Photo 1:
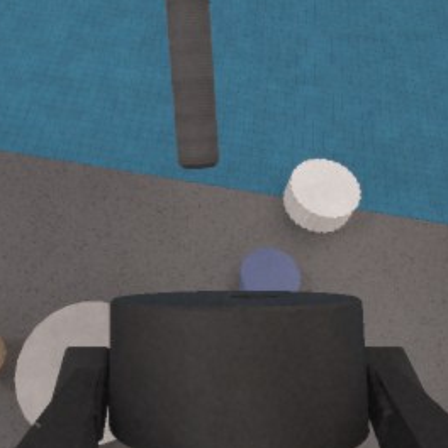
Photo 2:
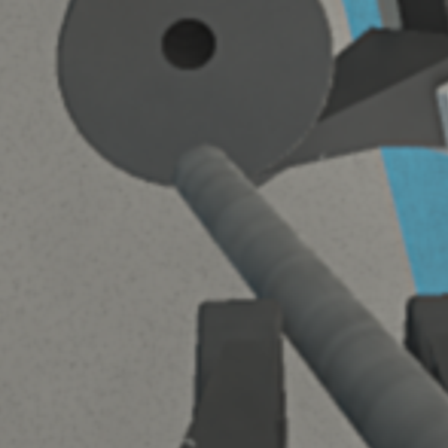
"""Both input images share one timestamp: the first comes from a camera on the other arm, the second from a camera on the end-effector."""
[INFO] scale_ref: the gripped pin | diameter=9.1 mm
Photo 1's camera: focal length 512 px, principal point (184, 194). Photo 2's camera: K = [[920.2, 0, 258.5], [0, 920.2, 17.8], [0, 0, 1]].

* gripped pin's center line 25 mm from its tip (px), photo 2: (264, 249)
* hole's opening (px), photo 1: (253, 296)

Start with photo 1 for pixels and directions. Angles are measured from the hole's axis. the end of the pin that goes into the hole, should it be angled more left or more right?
left

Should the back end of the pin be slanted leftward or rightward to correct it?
It should be slanted rightward.
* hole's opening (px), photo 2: (188, 44)

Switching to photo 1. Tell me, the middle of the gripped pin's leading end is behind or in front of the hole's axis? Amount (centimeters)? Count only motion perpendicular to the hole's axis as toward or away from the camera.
0.16 cm behind

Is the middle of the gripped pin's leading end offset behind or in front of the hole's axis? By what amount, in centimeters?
0.16 cm behind
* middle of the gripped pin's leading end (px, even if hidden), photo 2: (198, 170)
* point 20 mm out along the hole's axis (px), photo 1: (250, 200)
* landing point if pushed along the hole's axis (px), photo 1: (200, 296)
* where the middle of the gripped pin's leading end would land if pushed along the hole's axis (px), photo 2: (191, 101)
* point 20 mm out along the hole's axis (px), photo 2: (193, 84)

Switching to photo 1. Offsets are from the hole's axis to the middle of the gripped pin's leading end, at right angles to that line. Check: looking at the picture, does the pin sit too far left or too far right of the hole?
Too far left

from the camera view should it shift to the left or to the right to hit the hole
to the right
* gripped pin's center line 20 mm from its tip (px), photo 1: (192, 74)

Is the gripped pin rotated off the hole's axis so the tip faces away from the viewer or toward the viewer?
away

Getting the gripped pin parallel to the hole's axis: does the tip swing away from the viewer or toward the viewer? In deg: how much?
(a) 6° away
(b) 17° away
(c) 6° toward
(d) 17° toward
d
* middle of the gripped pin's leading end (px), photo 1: (198, 167)

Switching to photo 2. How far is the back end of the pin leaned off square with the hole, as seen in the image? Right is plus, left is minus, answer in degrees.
17°

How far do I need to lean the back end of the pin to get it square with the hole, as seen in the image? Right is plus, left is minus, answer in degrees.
-17°
